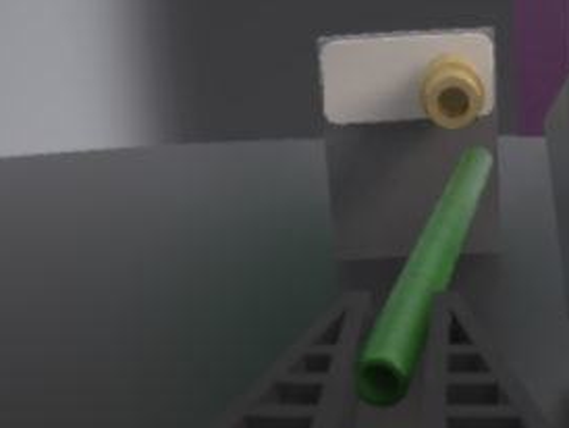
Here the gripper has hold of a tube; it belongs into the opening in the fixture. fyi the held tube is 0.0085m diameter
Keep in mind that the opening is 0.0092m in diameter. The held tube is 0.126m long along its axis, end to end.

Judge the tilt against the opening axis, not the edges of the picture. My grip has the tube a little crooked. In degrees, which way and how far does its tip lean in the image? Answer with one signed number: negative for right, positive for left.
-9°

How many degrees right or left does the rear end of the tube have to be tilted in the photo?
9° right.

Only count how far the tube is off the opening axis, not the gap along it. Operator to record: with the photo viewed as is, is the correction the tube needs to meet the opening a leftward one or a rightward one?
Leftward

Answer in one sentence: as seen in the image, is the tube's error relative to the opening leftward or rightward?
Its error is rightward.

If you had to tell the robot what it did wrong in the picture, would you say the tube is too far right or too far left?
I'd say it's too far right.

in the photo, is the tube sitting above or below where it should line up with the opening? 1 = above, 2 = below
2

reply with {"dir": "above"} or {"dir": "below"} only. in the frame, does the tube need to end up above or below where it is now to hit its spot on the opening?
{"dir": "above"}

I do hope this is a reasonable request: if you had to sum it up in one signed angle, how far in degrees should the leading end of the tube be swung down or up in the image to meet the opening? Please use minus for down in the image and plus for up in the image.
-2°

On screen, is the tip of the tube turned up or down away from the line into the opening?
up
